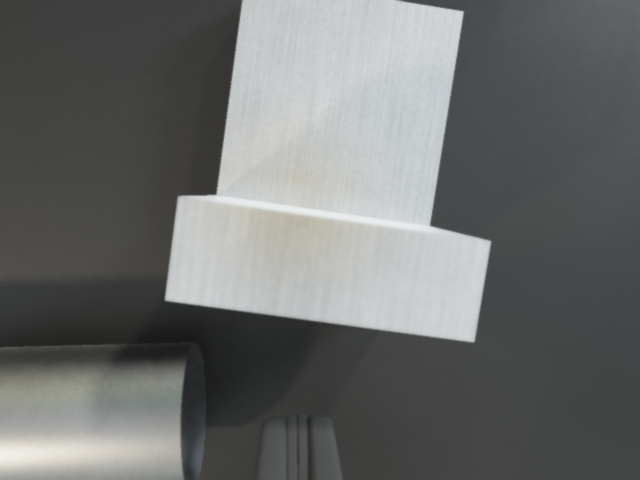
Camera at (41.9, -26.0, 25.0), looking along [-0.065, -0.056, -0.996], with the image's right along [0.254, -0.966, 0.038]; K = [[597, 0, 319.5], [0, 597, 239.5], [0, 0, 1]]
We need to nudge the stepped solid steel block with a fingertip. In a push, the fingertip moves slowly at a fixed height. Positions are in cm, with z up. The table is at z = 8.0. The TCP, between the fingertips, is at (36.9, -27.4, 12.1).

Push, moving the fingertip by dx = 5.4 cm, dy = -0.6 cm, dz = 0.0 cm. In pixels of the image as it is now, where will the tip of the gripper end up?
(386, 195)

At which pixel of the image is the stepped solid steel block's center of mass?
(328, 183)

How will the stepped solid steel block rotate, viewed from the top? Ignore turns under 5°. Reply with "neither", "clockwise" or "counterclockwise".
counterclockwise

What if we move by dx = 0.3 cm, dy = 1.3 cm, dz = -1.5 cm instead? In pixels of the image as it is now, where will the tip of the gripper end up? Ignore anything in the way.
(249, 378)
